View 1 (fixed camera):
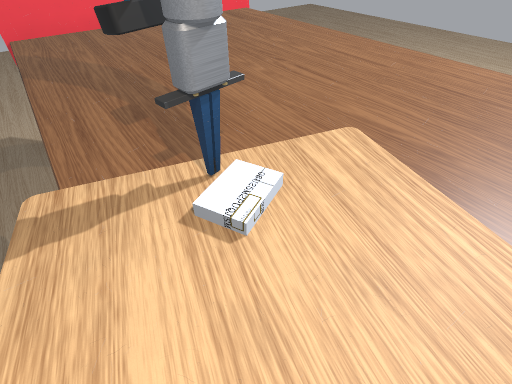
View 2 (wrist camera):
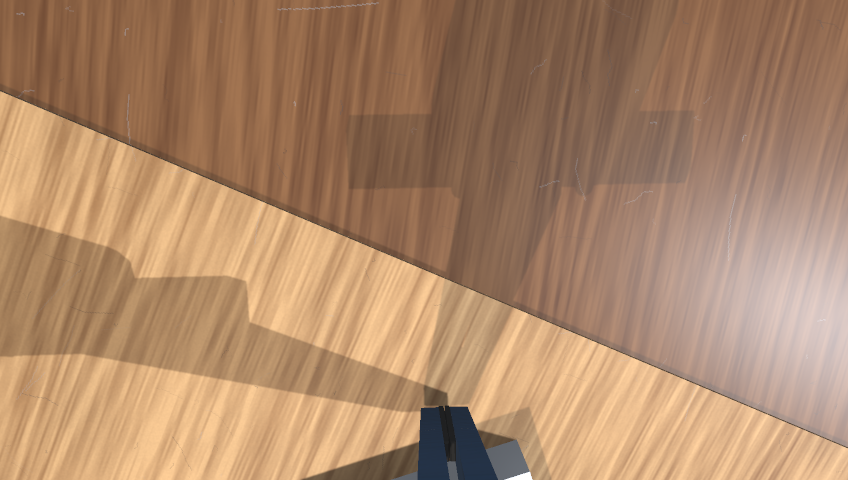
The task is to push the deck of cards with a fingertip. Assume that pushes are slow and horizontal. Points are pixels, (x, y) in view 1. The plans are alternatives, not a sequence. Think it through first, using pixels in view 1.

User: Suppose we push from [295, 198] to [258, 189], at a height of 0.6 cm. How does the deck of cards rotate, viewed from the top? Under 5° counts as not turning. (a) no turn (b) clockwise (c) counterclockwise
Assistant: Center of mass: [240, 193]
Looking along the push, its line passes 1.5 cm right of the center of mass.
Pushing on the right turns it counterclockwise.
Answer: c

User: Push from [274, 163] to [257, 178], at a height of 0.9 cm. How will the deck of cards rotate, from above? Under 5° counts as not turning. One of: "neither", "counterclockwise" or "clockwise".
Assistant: Center of mass: [240, 193]
Looking along the push, its line passes 0.1 cm right of the center of mass.
That leaves almost no lever to turn it.
Answer: neither

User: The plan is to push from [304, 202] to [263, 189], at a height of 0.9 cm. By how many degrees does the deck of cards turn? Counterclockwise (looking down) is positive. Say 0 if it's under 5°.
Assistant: Center of mass: [240, 193]
Looking along the push, its line passes 1.6 cm right of the center of mass.
Pushing on the right turns it counterclockwise.
Answer: 9

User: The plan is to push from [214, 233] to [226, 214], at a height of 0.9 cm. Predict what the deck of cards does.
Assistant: Center of mass: [240, 193]
The line of the push goes through the center of mass.
That leaves almost no lever to turn it.
Answer: It slides along with almost no turn.
